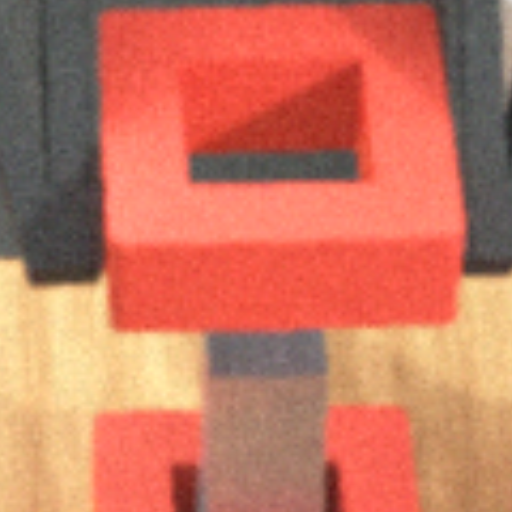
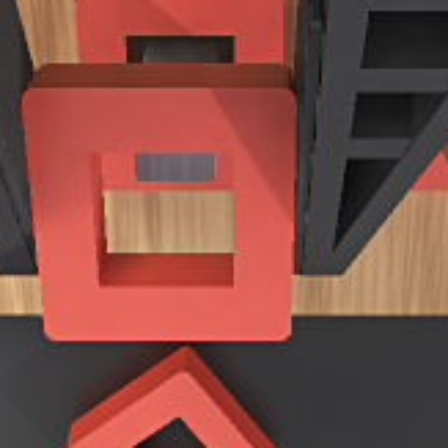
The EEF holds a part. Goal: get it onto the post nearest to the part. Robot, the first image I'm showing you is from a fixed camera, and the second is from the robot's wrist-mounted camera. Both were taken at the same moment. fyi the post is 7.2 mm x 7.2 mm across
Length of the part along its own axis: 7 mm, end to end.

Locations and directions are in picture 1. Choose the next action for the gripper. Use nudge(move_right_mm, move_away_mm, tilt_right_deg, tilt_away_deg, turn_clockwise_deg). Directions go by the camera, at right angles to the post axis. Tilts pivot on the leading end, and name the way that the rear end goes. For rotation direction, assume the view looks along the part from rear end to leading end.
nudge(-0.2, 0.7, 0, 0, 0)

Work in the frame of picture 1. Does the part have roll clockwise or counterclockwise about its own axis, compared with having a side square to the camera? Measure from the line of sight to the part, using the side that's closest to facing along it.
counterclockwise
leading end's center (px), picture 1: (272, 213)
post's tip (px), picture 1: (265, 335)
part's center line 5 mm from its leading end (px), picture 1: (274, 151)
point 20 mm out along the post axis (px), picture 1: (274, 89)
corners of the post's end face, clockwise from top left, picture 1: (203, 295), (320, 292), (329, 375), (209, 378)
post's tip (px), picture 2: (173, 141)
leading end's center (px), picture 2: (168, 190)
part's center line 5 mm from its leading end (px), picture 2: (165, 211)
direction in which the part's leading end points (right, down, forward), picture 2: [0.00, -0.56, 0.83]
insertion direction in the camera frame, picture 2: [0.00, -0.56, 0.83]
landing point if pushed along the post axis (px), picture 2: (175, 149)
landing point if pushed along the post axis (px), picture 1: (268, 343)
